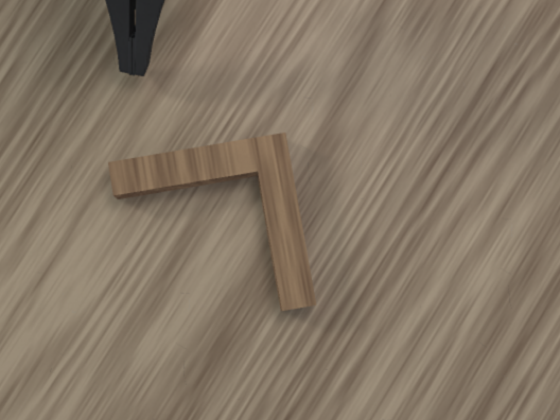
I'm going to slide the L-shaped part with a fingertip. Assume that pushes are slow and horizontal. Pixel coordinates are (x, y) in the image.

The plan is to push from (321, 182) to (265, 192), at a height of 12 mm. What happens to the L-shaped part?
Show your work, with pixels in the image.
In the image, it goes mostly left.
The center of mass is at (237, 198).
The push's line passes through the center of mass.
Pushing left, through the center of mass, slides it with almost no turn.
Answer: It slides along with almost no turn.
